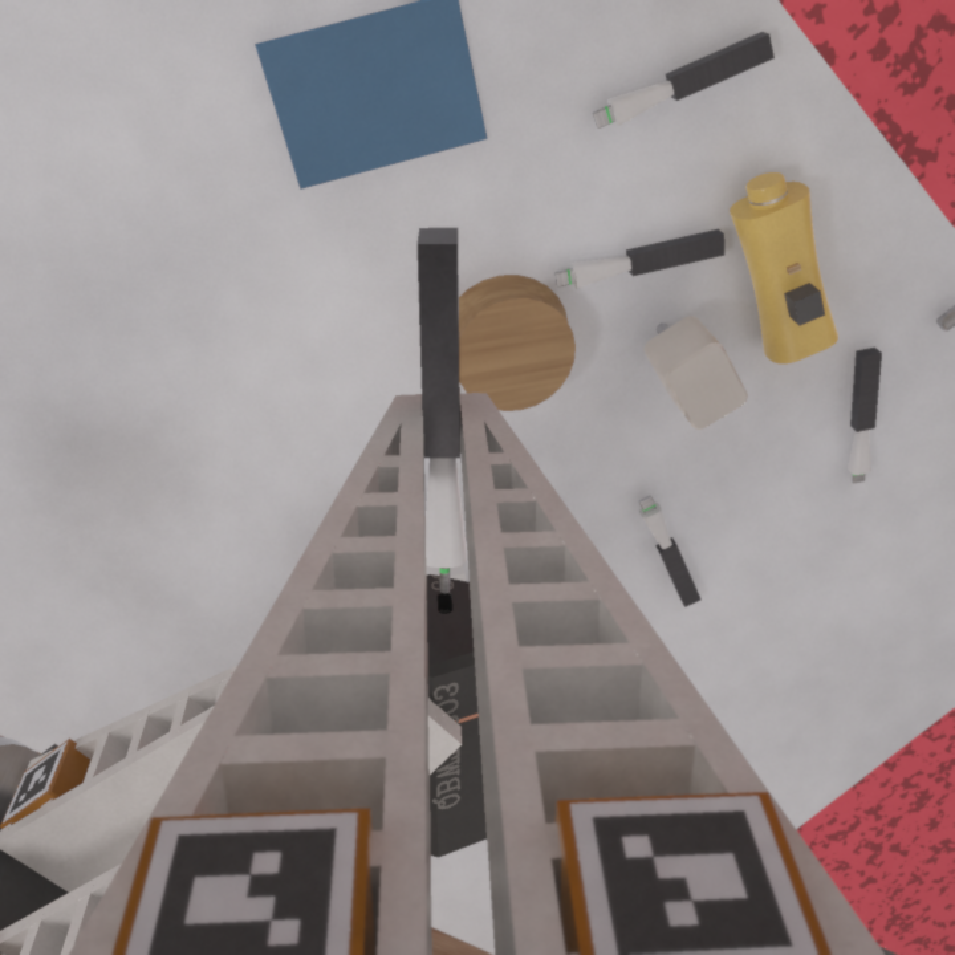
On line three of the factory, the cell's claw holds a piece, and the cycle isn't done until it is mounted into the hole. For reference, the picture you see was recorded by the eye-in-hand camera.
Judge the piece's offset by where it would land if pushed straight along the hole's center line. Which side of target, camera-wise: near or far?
Near.
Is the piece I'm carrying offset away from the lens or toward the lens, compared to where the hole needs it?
It's offset toward the lens.
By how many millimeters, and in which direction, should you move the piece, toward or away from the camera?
5.2 mm away from the camera
